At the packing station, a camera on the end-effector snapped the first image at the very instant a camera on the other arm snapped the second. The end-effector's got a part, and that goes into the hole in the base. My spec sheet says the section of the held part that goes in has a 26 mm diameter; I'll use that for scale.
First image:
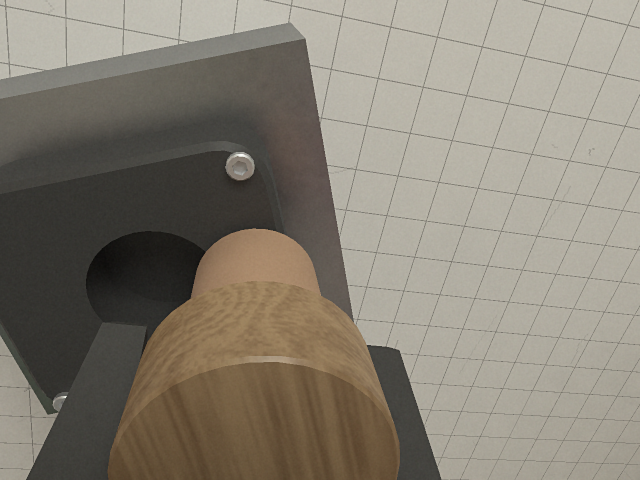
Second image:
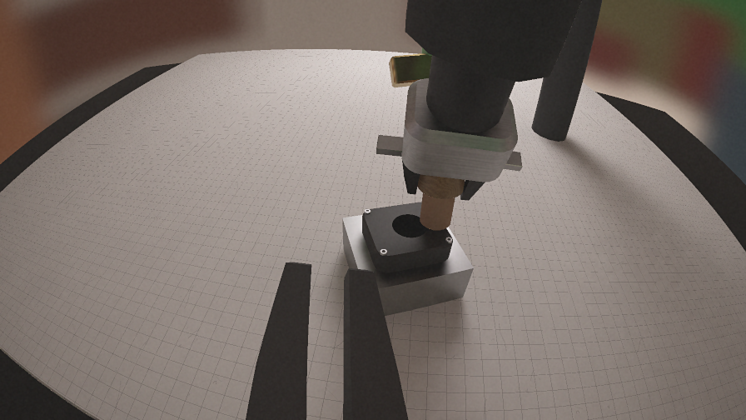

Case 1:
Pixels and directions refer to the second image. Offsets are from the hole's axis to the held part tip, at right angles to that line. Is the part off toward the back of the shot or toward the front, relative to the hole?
Toward the back

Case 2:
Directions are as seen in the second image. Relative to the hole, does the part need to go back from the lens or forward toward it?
Forward toward the lens, 8 mm.

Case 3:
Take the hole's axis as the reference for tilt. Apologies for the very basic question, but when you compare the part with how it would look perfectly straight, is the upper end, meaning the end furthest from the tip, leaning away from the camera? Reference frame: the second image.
Yes

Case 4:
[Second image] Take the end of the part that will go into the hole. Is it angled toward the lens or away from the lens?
Toward the lens

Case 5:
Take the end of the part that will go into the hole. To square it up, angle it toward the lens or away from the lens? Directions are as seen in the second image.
Away from the lens

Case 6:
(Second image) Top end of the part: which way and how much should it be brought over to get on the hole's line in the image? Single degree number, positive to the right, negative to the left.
1.8°

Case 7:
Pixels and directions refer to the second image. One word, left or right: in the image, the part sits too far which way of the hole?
right

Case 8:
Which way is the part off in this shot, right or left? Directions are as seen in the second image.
It's off to the right.

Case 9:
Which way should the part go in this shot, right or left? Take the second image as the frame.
It should go left.
